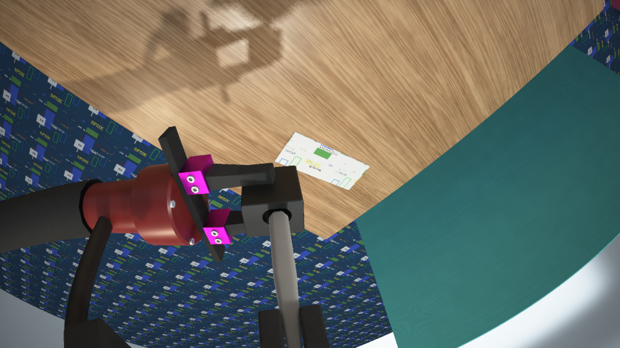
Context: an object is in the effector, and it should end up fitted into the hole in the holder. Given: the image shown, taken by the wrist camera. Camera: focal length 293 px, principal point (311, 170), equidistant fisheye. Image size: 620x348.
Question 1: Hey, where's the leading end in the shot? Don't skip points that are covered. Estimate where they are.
(278, 213)
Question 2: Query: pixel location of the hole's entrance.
(277, 216)
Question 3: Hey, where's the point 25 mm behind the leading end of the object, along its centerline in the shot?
(281, 245)
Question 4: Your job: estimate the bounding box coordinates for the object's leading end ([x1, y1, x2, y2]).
[272, 211, 283, 216]
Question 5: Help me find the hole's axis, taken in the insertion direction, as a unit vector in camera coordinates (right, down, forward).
[-0.16, -0.55, 0.82]
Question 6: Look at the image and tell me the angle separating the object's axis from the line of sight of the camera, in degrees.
41.9
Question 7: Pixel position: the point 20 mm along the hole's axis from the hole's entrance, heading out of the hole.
(279, 241)
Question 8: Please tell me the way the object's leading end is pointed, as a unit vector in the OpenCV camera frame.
[-0.16, -0.55, 0.82]
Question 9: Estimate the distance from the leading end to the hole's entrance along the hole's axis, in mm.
0.8
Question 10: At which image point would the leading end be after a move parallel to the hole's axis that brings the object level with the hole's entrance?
(277, 212)
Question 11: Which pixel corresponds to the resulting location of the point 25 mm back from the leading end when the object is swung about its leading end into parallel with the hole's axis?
(281, 245)
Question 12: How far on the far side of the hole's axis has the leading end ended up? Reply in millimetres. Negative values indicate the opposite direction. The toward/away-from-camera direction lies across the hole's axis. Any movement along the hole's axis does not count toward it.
-3.0
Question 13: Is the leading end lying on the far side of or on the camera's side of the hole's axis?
Camera's side
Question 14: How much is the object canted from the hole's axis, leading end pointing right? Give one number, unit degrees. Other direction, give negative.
0.0
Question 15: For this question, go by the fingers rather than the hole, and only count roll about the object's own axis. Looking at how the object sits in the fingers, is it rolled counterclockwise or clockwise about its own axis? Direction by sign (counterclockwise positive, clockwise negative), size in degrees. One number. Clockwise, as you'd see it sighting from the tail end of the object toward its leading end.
0.0
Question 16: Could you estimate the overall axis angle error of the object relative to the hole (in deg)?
0.0
